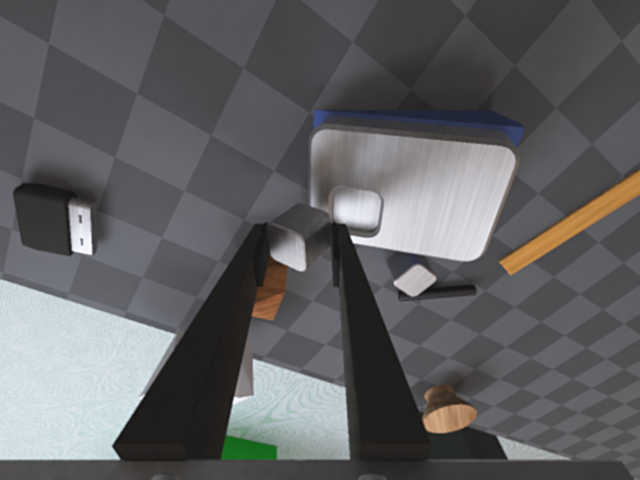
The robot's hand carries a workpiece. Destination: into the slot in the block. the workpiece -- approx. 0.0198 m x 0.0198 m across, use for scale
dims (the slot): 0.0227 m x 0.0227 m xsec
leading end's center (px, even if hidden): x=314, y=225
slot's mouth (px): x=354, y=213
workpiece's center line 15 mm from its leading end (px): x=293, y=241
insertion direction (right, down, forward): [0.26, -0.54, 0.80]
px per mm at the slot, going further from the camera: 1.8
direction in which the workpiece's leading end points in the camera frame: [0.57, -0.49, 0.66]
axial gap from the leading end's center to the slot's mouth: 13.2 mm
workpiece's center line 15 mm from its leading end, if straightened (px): x=304, y=243
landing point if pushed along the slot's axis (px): x=321, y=211
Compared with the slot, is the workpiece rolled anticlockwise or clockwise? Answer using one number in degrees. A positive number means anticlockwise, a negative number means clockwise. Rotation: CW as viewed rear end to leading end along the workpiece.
1
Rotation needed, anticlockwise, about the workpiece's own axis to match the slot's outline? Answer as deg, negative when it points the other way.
-1
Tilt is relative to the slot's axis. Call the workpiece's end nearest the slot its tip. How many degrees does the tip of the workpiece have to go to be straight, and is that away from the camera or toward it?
9°, away from the camera
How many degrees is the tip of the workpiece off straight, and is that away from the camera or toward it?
9°, toward the camera
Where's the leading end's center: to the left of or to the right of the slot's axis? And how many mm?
14.8 mm left
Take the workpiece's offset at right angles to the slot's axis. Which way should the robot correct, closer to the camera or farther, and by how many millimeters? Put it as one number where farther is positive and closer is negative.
-7.0 mm
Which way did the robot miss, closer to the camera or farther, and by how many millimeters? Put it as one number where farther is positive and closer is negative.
+7.0 mm
